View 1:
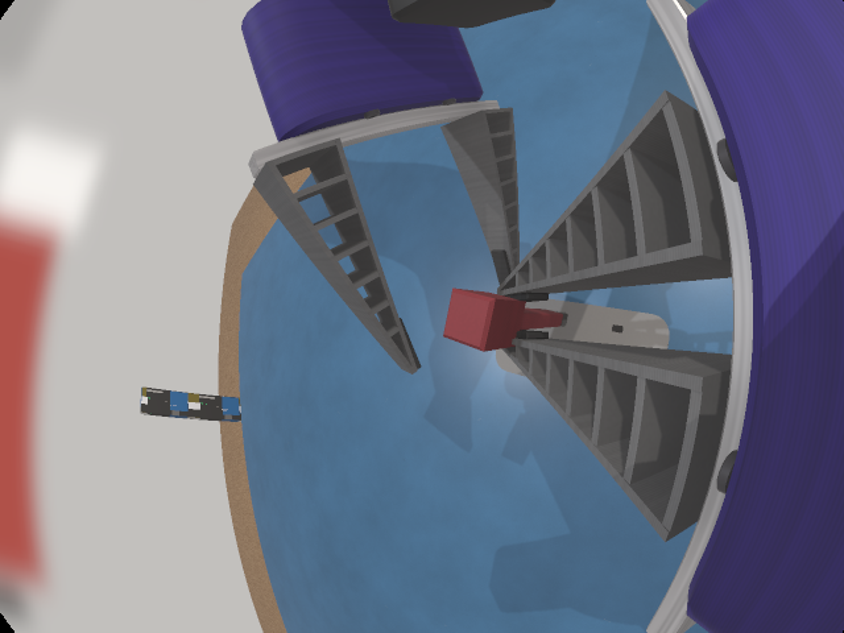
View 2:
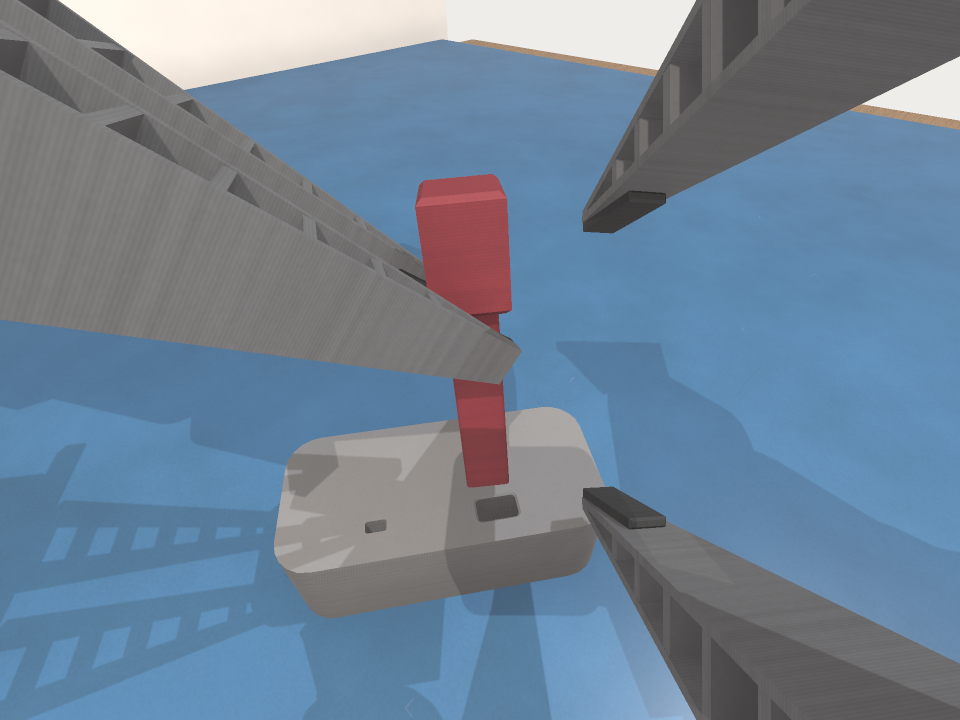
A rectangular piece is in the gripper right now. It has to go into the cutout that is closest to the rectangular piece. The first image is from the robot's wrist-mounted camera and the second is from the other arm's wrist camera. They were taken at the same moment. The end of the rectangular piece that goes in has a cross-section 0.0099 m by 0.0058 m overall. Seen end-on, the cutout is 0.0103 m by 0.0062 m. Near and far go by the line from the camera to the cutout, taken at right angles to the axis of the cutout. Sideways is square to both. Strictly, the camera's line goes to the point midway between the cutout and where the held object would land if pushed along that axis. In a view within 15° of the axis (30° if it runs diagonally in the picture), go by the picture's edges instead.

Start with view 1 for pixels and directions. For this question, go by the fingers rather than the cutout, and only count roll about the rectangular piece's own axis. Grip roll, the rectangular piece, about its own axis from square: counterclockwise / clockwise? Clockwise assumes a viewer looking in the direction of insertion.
clockwise

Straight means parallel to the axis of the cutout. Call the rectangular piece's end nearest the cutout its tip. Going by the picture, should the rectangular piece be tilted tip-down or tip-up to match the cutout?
tip-down

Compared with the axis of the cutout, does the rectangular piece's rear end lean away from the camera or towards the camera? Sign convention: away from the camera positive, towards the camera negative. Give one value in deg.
-5.1

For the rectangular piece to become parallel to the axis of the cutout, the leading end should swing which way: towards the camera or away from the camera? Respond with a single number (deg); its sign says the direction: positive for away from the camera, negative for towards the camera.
-5.1

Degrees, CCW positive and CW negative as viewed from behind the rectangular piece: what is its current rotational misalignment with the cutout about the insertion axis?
-5.5°

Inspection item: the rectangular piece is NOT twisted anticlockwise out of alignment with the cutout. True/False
True

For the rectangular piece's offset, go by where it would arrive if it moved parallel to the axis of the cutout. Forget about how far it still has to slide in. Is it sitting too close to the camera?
Yes

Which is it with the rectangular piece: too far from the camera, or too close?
Too close to the camera, 2.5 mm.
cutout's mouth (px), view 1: [556, 318]
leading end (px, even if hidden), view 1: [552, 317]
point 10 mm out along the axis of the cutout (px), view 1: [549, 314]
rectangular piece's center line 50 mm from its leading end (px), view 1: [497, 318]
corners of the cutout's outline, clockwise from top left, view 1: [547, 310], [567, 313], [565, 326], [545, 323]
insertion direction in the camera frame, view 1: [0.65, 0.18, 0.73]
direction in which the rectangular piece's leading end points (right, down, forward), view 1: [0.66, 0.00, 0.75]
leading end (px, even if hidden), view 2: [487, 477]
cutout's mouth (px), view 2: [496, 506]
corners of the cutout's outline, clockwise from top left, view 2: [474, 499], [514, 492], [519, 514], [478, 521]
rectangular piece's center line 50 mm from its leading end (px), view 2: [468, 283]
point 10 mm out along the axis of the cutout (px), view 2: [497, 484]
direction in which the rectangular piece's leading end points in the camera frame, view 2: [0.08, 0.84, 0.54]
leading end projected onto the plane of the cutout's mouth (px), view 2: [487, 503]
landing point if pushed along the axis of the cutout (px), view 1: [559, 322]

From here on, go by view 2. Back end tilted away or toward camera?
away

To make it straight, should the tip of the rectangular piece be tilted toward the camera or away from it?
The tip should be tilted 9.8° away from the camera.
